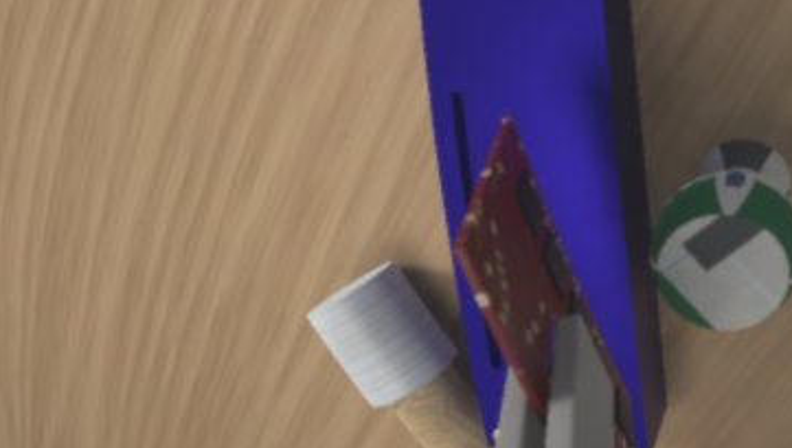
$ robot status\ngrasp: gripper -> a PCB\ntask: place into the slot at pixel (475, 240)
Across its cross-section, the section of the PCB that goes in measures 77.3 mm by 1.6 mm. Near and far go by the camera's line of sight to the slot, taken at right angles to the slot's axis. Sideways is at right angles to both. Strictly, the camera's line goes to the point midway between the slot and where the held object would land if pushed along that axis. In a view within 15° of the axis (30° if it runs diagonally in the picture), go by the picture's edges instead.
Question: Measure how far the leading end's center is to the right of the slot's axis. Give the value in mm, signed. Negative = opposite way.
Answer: 21.9
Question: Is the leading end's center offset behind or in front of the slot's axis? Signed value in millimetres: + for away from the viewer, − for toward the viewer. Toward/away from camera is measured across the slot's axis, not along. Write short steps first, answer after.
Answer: Leading end at (571, 273), slot at (475, 240)
Gap along the axis ≈ 22.1 mm
Pushed straight in, it lands at (597, 236)
Its miss has a component of 82.9 px toward the viewer
Scale that way ≈ 3.39 px/mm
Offset = 82.9 / 3.39 = 24.5 mm
Final answer: -24.5
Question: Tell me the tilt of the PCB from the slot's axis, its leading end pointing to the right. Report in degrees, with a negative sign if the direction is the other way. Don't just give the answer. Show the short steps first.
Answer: Leading end at (571, 273)
10 mm back along its center line: (569, 297)
If it were straight, that would be at (557, 293)
The difference has a component of 12.1 px to the right
At about 4.87 px/mm, that's 12.1 / 4.87 = 2.5 mm
Its back end leans asin(2.5 / 10) = 14° that way, so its leading end points to the left
Final answer: -14
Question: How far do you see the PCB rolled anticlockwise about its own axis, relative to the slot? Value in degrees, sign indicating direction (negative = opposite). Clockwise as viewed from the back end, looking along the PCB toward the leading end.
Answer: 12
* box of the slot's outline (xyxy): [450, 93, 502, 367]
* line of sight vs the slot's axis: 33°
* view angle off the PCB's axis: 31°
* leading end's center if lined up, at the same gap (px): (437, 273)
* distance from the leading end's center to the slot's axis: 32.8 mm
